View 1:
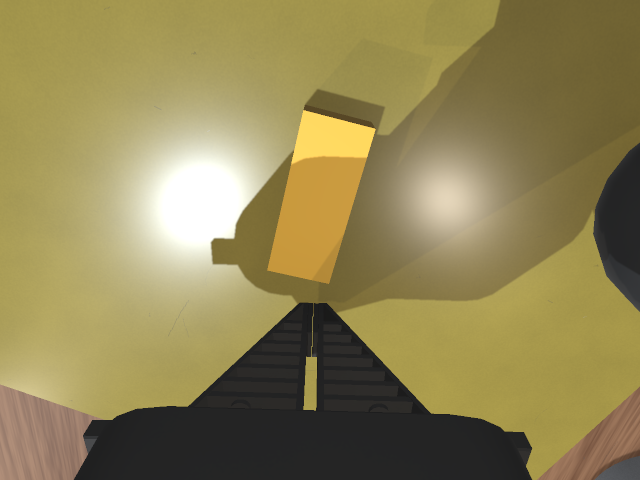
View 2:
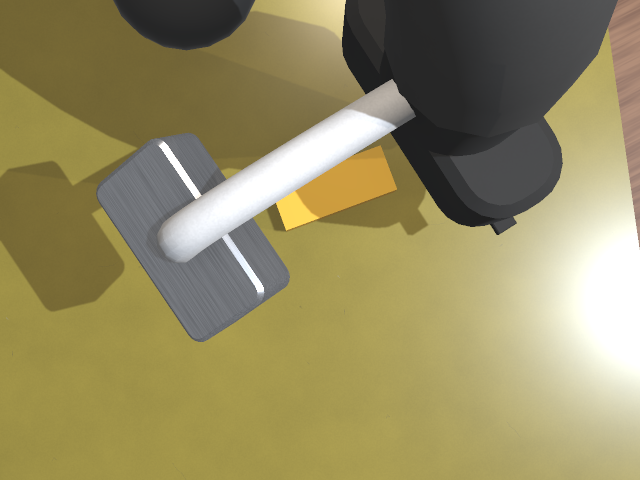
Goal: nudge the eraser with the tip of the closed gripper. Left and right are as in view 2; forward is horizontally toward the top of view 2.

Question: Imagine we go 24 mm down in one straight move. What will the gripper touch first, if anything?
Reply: The table
